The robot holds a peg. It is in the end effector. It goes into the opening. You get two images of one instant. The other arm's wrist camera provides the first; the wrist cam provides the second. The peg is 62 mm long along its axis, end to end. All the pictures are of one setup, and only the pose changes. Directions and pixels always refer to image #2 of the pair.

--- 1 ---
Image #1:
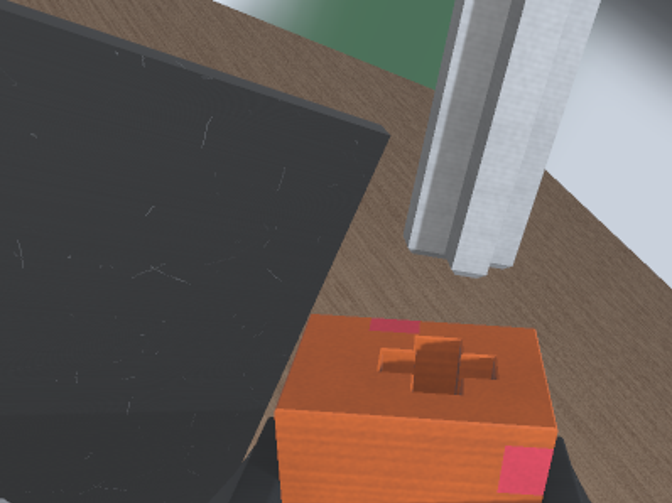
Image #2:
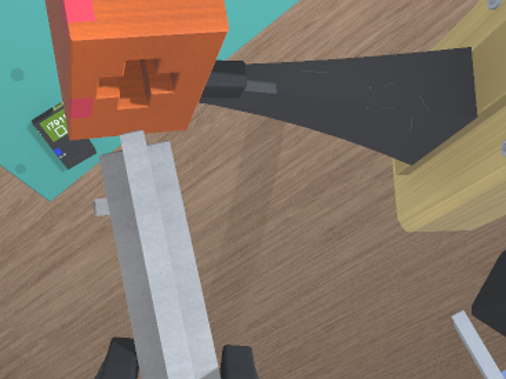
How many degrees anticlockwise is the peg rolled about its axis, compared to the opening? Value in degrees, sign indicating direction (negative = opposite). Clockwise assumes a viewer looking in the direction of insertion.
11.2
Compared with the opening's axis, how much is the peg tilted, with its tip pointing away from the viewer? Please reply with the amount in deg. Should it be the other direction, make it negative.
9.9
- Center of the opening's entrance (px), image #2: (137, 85)
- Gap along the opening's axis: 15.2 mm

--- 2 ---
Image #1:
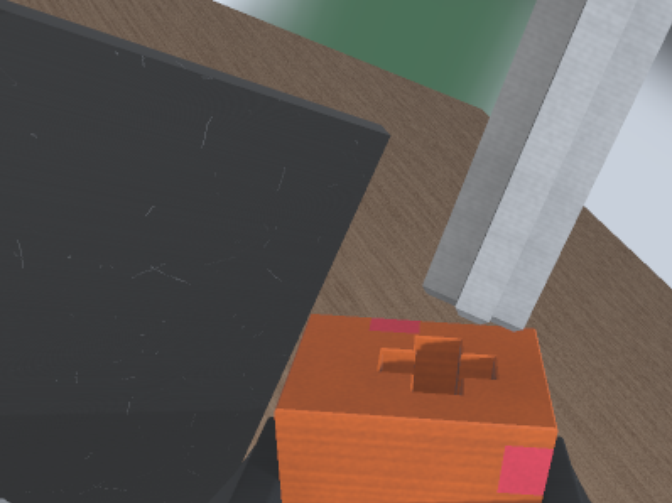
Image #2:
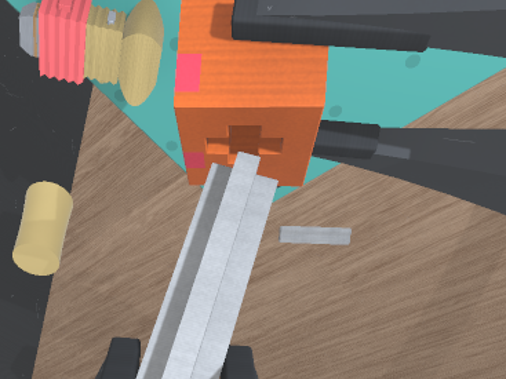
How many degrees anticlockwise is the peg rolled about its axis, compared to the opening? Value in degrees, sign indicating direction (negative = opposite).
-6.3
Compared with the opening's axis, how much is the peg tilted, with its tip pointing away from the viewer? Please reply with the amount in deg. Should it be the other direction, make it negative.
18.6
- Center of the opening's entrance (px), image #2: (243, 146)
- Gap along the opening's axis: 9.1 mm

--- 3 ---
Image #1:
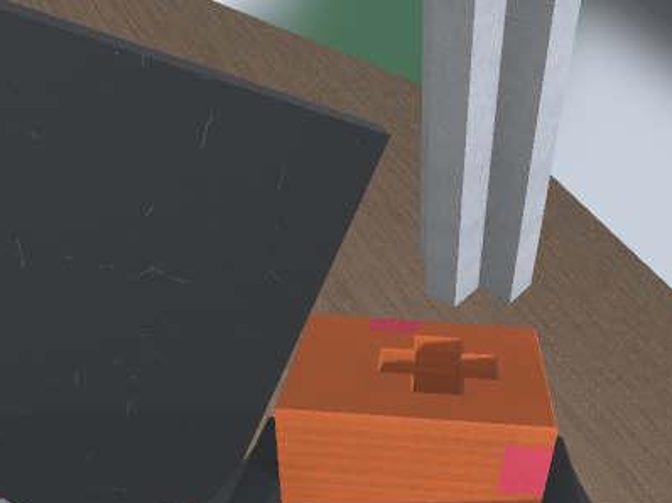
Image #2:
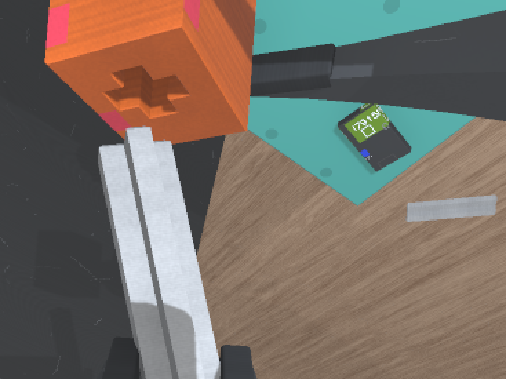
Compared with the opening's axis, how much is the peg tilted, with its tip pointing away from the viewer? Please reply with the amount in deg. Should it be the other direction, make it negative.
6.6
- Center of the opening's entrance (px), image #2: (145, 94)
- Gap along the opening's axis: 13.9 mm

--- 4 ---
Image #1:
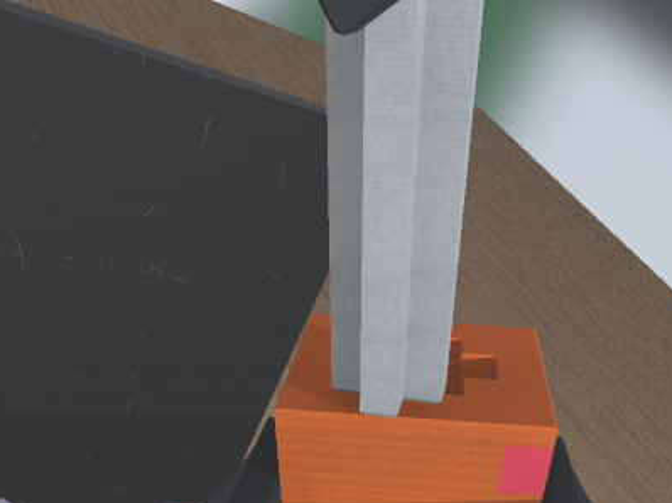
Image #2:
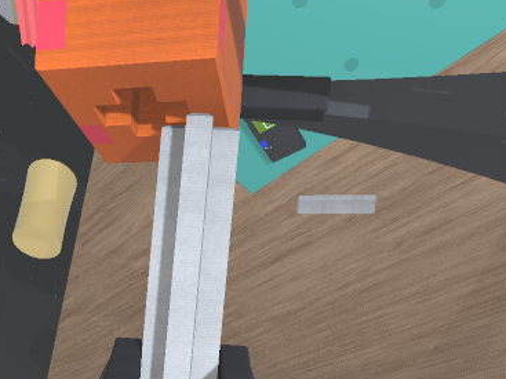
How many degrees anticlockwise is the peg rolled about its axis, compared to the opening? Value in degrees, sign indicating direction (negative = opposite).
-7.1
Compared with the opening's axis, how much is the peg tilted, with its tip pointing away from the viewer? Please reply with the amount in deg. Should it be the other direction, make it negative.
-0.4
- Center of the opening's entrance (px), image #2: (143, 113)
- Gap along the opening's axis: 0.3 mm

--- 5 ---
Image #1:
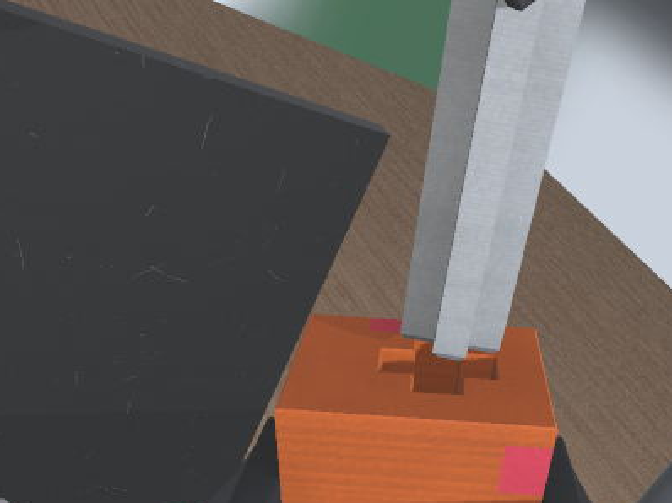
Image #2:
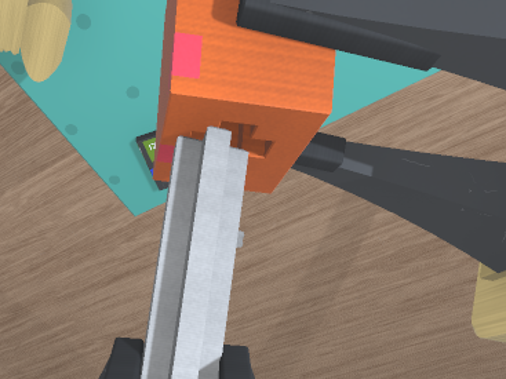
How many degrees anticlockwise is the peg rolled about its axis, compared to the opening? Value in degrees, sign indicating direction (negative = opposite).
-1.8
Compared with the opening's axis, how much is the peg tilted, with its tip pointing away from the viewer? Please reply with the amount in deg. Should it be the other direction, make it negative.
6.3
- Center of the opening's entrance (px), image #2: (229, 145)
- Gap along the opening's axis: 1.7 mm
